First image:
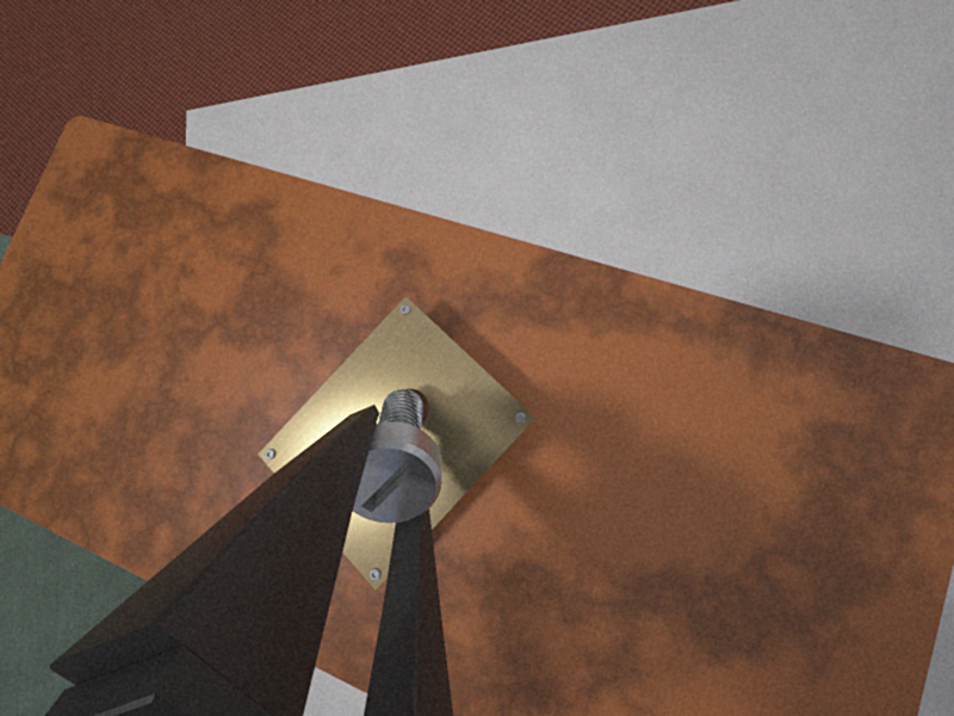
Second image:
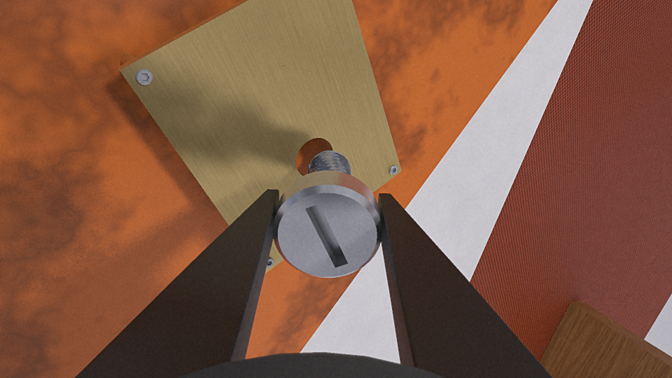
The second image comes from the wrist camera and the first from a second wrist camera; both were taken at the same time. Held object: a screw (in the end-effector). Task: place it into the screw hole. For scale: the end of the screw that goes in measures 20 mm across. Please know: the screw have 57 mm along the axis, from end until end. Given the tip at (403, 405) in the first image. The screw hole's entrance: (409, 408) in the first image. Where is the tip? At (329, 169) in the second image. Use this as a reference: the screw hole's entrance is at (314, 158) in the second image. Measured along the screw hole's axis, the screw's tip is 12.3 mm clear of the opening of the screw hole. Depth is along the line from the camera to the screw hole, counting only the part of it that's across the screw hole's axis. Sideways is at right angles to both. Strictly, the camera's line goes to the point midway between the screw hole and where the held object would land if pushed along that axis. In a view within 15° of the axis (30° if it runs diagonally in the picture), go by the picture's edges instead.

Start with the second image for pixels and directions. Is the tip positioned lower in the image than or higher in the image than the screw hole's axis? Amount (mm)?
0.2 mm lower
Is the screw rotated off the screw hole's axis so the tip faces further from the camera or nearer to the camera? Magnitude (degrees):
26.9° further
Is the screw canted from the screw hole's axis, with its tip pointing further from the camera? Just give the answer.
yes
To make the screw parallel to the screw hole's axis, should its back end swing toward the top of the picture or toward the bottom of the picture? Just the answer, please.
up
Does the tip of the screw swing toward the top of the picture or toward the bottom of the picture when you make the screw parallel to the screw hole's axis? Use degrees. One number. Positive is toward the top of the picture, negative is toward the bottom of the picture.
-19.8
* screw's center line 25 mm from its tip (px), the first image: (398, 435)
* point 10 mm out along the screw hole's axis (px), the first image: (403, 408)
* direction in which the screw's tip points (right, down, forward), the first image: [-0.08, -0.40, 0.91]
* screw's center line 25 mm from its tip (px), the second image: (328, 194)
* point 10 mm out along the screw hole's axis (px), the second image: (325, 166)
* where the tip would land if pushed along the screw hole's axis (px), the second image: (316, 159)
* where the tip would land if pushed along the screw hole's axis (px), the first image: (410, 406)
